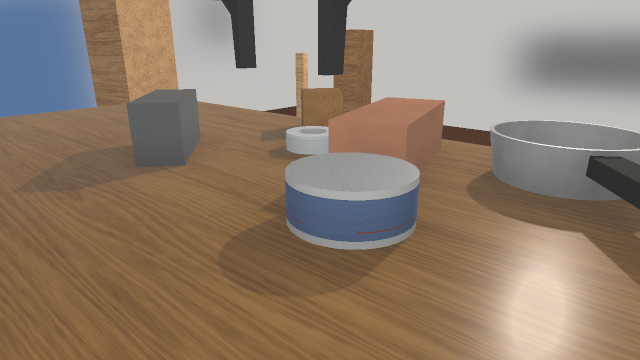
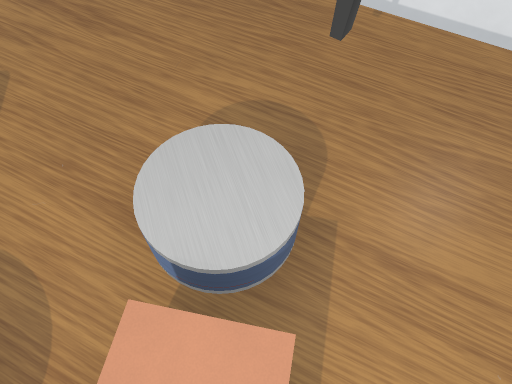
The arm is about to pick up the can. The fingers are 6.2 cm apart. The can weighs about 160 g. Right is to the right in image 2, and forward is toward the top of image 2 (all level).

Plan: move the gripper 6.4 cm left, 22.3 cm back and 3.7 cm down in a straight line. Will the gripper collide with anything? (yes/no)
no
